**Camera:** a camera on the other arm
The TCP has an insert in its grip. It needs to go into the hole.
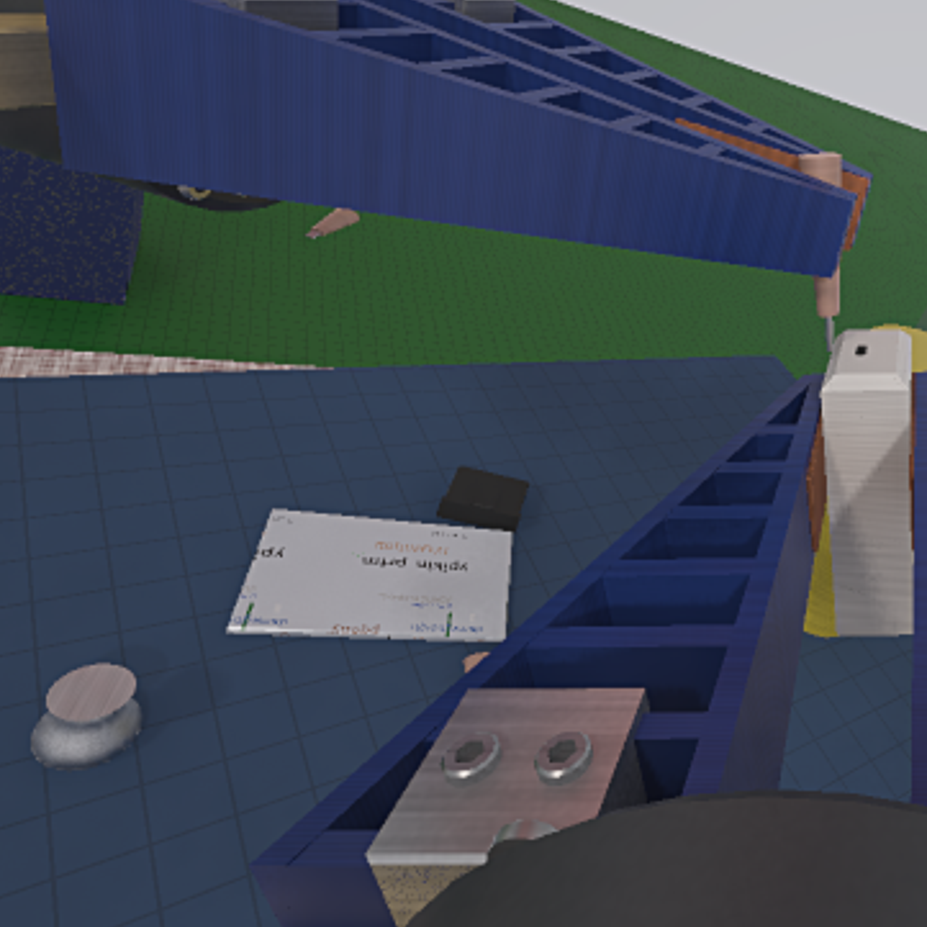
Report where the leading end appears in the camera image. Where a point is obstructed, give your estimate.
(830, 348)

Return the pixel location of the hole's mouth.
(861, 350)

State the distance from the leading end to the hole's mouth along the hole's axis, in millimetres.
0.3 mm

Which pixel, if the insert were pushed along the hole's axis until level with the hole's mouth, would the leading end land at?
(830, 350)

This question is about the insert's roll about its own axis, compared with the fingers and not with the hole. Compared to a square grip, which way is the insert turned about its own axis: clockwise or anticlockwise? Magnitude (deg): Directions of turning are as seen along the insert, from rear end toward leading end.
Hard to tell from this view: somewhere between 7.0° clockwise and 44.0° anticlockwise. I'd look again from closer, or from another side.

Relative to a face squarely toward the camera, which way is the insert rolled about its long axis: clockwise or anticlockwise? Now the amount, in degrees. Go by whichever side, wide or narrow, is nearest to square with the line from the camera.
Unclear from this view: probably between 21.0° clockwise and 30.0° anticlockwise. I'd look again from closer, or from another side.

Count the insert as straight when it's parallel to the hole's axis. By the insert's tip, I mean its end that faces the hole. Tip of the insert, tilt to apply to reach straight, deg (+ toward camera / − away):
-3.5°

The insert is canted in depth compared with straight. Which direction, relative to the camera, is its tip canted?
Toward the camera

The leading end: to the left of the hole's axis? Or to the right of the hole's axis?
left

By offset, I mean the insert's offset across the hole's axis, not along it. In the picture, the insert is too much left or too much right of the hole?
Too much left

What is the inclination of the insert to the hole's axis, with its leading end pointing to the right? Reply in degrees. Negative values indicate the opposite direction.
-0.2

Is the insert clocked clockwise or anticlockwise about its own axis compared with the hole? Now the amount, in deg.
Hard to tell from this view: somewhere between 40.0° clockwise and 11.0° anticlockwise. I'd look again from closer, or from another side.
